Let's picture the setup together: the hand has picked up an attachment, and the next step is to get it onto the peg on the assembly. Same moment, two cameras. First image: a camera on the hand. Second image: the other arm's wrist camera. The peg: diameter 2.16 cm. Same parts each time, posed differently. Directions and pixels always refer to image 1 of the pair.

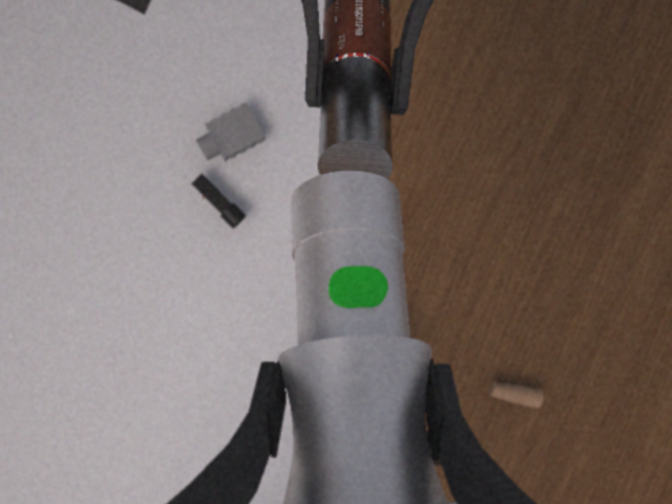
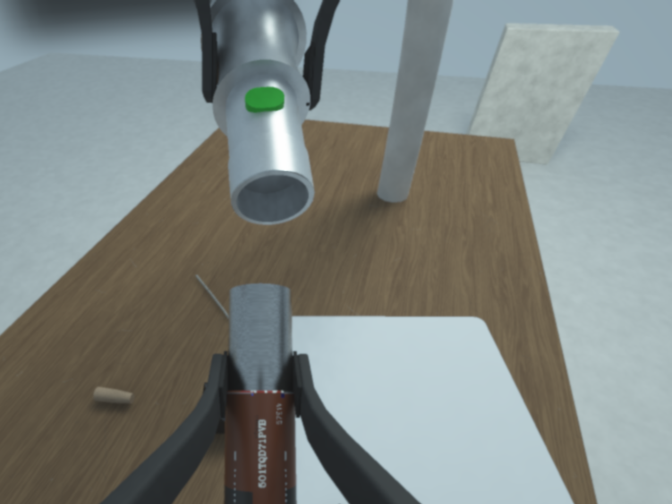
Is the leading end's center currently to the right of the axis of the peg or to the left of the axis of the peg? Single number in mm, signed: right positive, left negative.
-2.4

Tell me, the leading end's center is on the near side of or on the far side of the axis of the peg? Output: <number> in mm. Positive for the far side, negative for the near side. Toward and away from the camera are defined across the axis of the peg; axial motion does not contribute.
-16.7
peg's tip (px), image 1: [354, 167]
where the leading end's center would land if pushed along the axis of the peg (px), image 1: [346, 122]

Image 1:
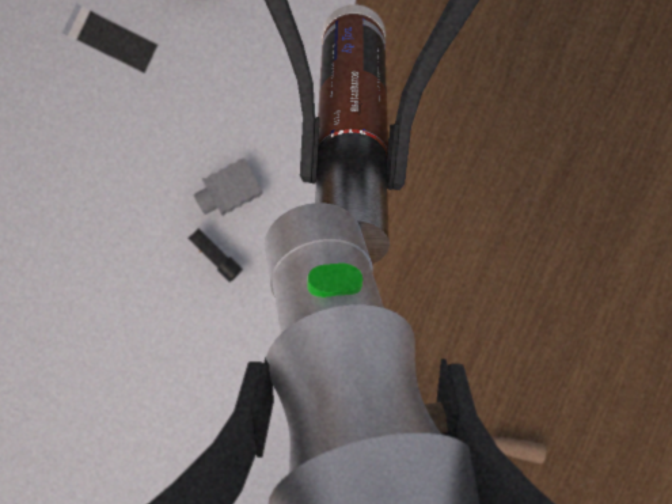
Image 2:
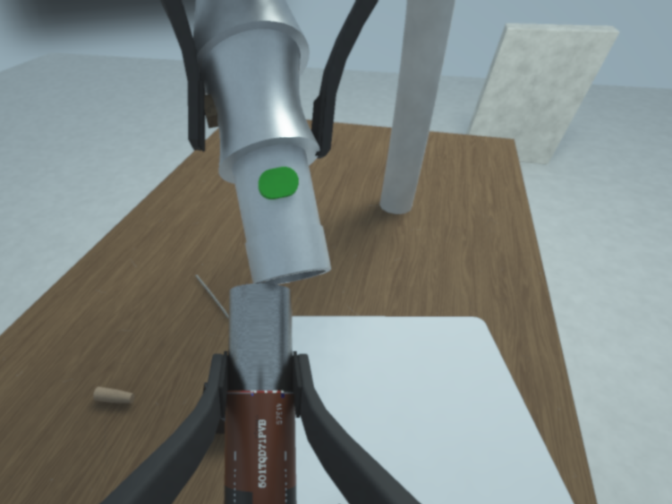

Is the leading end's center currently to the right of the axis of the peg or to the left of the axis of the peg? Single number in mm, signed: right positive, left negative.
-10.3

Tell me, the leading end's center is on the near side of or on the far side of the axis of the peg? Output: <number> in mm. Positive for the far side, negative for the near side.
-5.4
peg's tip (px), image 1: [350, 245]
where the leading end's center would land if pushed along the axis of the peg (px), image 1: [313, 231]

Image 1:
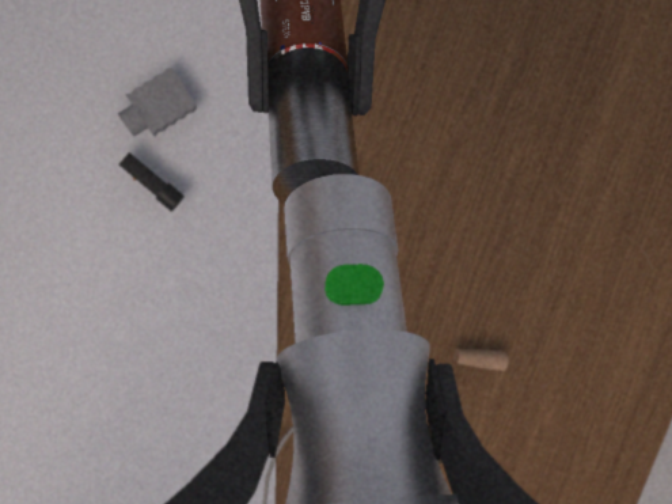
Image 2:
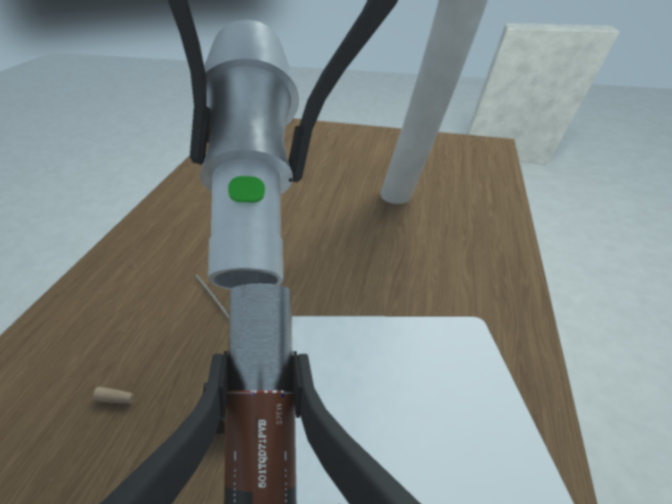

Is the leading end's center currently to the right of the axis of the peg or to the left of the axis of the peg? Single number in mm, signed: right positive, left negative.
+4.9

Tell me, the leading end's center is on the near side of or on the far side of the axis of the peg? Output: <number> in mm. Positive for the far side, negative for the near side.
+2.1
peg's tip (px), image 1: [316, 186]
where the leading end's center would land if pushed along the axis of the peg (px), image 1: [336, 189]

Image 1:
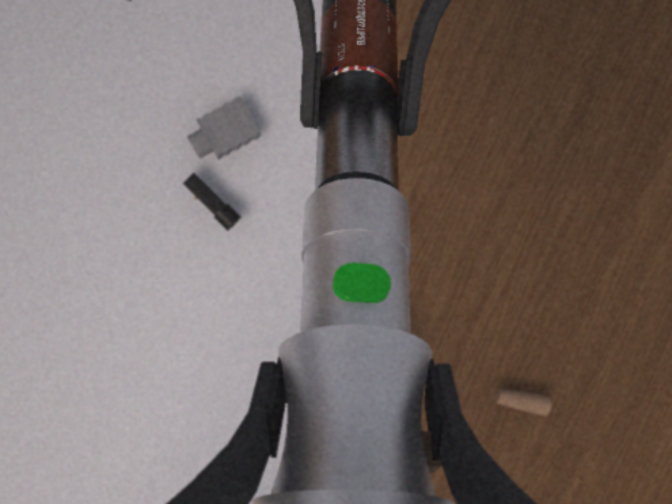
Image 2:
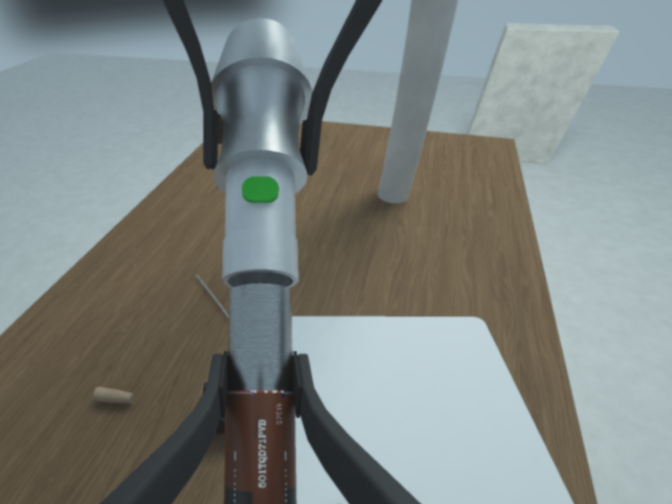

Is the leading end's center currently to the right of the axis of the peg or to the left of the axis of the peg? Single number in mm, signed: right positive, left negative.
0.0

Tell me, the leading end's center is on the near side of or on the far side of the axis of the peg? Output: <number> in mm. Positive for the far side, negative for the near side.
0.0
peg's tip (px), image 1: [356, 199]
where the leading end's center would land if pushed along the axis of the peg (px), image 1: [356, 199]
